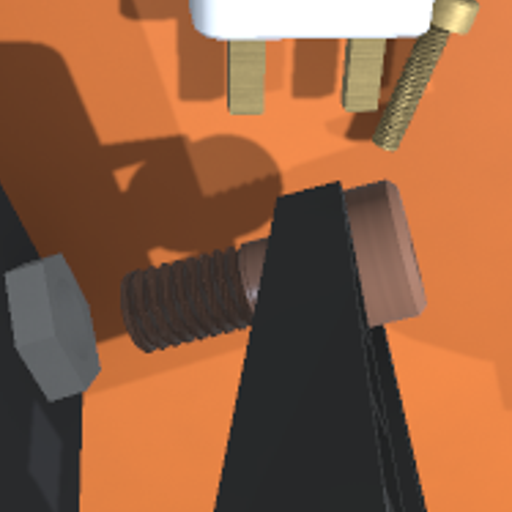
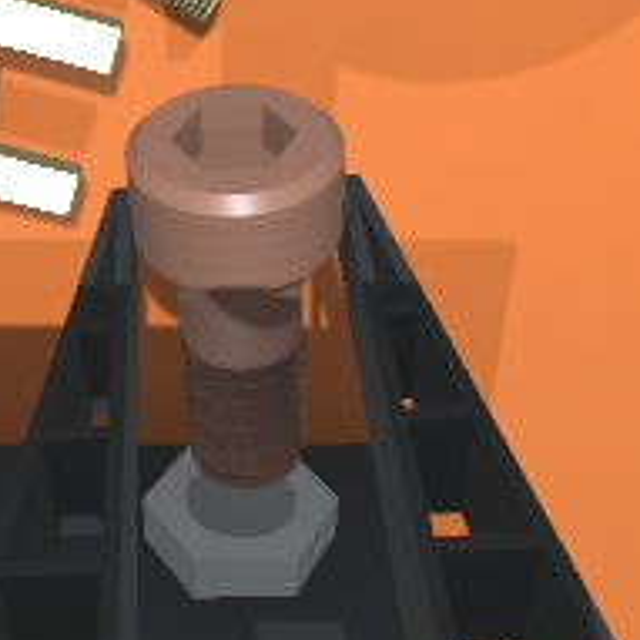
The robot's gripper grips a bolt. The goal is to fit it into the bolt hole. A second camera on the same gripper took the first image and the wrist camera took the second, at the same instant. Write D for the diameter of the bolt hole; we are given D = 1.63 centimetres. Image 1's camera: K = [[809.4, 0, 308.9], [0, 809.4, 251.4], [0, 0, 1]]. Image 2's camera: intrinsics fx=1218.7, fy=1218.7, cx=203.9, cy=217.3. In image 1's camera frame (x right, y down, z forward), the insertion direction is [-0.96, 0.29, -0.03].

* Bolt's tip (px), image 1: [137, 312]
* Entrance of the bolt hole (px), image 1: [73, 319]
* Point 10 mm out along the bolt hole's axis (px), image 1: [124, 303]
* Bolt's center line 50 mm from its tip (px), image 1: [399, 248]
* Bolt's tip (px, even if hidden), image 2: [246, 446]
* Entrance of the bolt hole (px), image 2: [241, 498]
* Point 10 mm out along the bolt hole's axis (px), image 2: [243, 443]
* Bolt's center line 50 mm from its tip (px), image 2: [234, 152]
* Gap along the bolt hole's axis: 12.3 mm
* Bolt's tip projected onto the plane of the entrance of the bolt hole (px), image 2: [243, 514]
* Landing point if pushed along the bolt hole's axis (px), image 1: [73, 331]

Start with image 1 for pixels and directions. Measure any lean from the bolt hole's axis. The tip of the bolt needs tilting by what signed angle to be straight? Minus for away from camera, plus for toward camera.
+10°

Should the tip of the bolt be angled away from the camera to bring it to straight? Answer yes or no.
no

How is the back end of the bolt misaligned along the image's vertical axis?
Tilted down

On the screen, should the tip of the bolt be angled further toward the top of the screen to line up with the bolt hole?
No

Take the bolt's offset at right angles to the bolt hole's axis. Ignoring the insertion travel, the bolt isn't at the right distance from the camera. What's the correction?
Move it farther from the camera.

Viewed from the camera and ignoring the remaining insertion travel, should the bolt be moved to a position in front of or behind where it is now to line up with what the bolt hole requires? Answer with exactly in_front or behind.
behind
